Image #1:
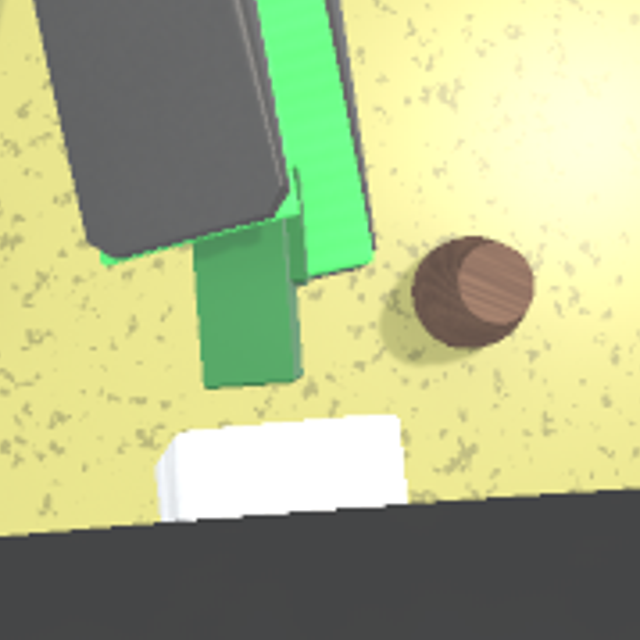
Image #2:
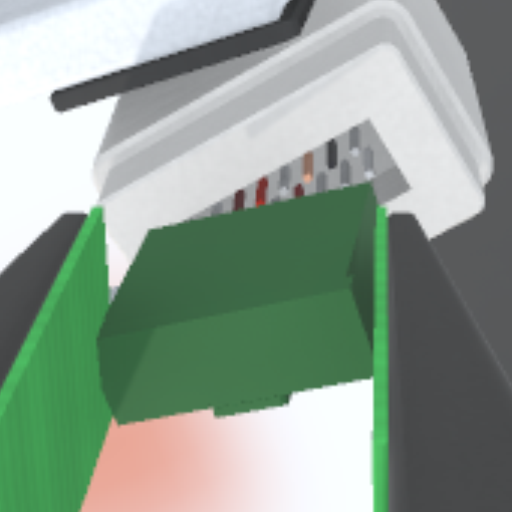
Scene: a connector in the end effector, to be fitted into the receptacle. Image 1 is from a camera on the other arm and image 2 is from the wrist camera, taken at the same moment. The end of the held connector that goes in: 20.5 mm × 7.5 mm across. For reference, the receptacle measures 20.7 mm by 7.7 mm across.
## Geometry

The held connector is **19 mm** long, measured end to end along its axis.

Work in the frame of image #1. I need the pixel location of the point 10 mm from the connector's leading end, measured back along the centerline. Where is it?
(250, 274)

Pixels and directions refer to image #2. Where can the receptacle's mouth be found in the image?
(290, 208)

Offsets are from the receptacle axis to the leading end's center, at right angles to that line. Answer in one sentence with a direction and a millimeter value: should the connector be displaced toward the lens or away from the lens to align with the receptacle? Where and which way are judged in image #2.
It should be displaced 1 mm toward the lens.

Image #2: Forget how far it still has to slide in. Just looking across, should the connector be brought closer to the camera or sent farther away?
closer

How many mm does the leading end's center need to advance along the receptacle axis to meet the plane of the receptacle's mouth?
5 mm

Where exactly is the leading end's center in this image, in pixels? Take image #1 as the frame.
(258, 383)

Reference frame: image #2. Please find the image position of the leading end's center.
(272, 241)

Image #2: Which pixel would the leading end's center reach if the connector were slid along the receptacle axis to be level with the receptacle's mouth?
(274, 218)

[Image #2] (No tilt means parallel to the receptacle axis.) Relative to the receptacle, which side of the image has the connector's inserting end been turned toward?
Right

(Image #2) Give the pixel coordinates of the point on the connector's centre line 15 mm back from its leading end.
(240, 330)

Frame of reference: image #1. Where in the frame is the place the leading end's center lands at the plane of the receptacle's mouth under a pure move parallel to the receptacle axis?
(264, 439)

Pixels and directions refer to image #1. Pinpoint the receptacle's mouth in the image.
(260, 441)

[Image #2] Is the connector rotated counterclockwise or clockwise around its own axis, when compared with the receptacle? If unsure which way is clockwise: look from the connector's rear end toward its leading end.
clockwise

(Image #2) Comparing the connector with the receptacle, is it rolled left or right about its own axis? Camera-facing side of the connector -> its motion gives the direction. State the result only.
right

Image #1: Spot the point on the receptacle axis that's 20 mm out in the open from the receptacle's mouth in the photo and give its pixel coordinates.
(238, 233)

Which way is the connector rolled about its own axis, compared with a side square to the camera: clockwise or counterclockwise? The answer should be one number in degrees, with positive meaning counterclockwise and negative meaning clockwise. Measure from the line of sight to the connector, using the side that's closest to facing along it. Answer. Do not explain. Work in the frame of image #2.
+36

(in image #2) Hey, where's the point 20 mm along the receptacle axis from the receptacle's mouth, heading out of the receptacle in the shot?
(284, 305)

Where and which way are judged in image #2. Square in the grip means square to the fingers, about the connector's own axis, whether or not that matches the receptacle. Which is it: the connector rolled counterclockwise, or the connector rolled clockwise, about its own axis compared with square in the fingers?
counterclockwise

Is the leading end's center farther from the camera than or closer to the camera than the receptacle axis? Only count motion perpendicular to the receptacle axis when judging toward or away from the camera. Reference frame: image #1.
closer

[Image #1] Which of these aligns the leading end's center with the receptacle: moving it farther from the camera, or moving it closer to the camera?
farther

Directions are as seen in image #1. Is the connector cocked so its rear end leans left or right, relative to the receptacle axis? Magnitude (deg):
right, 2°

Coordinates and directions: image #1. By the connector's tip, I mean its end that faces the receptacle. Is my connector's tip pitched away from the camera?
Yes.

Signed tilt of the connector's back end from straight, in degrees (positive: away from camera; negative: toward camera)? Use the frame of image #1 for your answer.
-9°
